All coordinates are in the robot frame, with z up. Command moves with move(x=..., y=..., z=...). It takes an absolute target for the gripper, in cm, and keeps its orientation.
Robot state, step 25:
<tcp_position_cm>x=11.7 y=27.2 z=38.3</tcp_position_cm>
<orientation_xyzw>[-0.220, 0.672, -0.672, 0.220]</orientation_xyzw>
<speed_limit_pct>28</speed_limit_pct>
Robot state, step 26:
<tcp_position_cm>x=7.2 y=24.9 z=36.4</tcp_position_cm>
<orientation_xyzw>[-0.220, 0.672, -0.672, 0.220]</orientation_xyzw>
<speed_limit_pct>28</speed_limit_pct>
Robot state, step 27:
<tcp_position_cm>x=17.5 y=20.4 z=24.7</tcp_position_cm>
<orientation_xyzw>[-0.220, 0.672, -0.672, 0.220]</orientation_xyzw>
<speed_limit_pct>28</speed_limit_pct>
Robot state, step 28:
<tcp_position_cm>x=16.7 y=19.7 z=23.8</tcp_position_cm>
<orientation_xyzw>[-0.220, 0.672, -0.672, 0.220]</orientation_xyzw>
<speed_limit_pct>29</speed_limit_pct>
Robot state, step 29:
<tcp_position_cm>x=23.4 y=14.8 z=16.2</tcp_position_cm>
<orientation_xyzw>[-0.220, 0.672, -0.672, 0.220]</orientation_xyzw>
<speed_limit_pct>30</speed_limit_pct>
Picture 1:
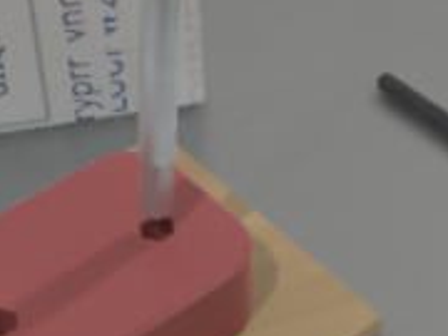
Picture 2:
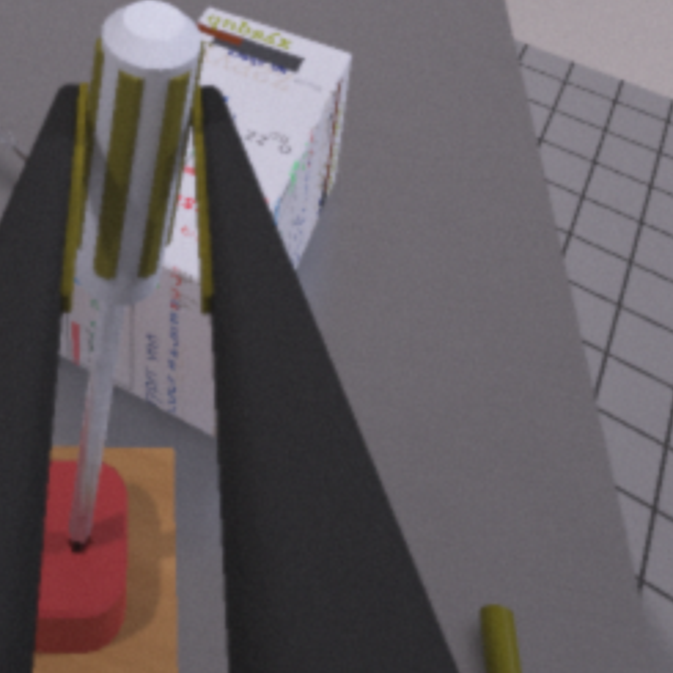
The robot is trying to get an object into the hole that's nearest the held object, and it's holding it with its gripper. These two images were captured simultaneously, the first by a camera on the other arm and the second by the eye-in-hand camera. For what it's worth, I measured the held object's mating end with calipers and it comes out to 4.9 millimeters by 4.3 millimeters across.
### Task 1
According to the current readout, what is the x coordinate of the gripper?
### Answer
23.4

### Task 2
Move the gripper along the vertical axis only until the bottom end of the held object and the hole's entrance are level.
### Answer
move(x=23.4, y=14.8, z=15.8)

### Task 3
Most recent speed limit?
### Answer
30%
